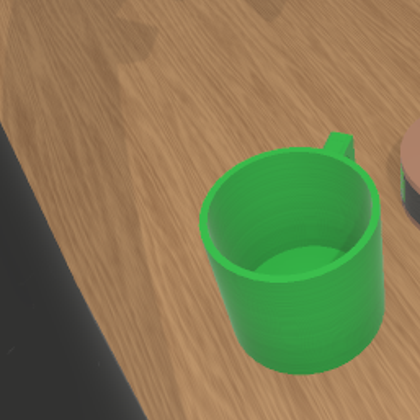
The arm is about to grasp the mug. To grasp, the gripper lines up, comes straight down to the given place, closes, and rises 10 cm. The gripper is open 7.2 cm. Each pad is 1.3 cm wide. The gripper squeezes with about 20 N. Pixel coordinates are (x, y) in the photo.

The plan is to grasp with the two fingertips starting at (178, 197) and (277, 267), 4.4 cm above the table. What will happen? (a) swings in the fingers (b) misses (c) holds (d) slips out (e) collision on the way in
c
